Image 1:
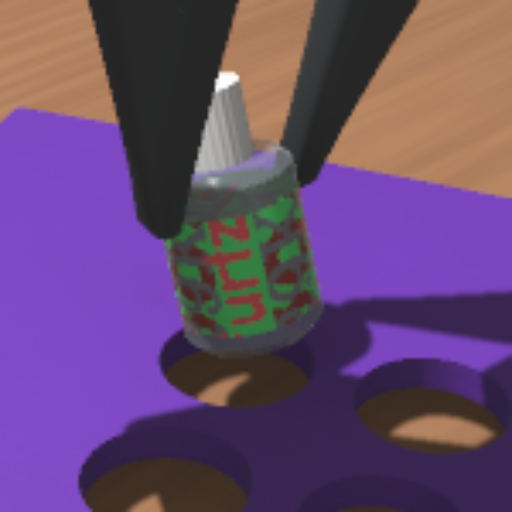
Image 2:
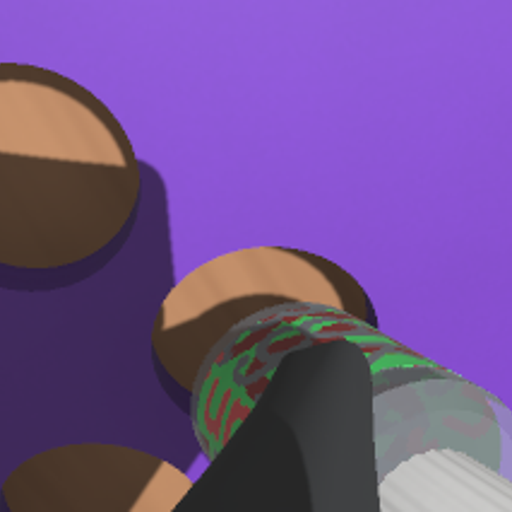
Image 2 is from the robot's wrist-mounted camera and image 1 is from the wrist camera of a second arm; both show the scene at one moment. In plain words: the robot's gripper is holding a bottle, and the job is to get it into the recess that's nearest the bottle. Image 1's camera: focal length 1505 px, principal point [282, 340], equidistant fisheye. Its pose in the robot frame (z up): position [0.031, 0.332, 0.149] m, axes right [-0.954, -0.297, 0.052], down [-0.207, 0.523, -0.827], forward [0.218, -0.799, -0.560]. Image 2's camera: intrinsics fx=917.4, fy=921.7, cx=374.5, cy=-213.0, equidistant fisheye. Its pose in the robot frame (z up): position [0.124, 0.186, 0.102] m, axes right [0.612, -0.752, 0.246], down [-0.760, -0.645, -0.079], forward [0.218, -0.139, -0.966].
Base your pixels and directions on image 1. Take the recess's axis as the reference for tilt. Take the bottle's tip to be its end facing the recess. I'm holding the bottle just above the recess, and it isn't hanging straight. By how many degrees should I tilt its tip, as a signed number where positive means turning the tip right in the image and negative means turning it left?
-13.8°

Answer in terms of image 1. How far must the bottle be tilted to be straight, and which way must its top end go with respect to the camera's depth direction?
9.0 degrees, top end toward the camera

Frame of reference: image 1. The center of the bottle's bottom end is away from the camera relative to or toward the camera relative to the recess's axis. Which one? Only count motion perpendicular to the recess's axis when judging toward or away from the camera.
away

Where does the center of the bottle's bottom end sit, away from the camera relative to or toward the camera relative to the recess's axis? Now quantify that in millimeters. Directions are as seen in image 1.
away, 3 mm
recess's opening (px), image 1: [237, 360]
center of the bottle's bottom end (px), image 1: [256, 330]
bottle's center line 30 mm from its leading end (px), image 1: [218, 154]
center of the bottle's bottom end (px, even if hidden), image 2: [286, 391]
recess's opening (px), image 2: [266, 347]
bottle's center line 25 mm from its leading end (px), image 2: [401, 487]
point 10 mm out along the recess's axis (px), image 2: [281, 394]
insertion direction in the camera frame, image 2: [-0.25, 0.08, 0.97]
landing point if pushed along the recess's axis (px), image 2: [280, 372]
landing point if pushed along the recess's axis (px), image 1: [255, 352]
